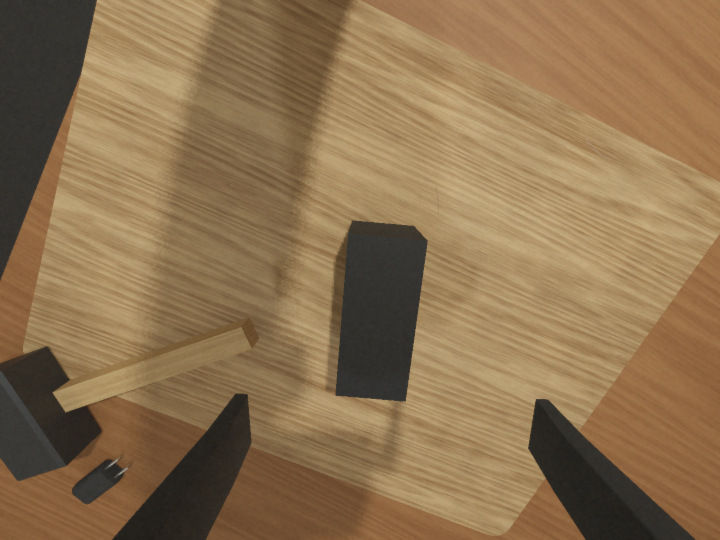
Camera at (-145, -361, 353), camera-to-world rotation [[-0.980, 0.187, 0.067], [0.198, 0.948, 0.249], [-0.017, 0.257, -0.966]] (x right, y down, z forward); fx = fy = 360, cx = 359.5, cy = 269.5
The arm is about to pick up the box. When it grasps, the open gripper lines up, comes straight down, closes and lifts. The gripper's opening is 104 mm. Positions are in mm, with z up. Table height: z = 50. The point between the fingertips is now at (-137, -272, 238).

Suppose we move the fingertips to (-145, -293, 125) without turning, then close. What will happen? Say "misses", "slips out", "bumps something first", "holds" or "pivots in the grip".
misses

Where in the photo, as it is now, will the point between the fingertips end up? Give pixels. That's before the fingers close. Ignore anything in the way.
(386, 279)
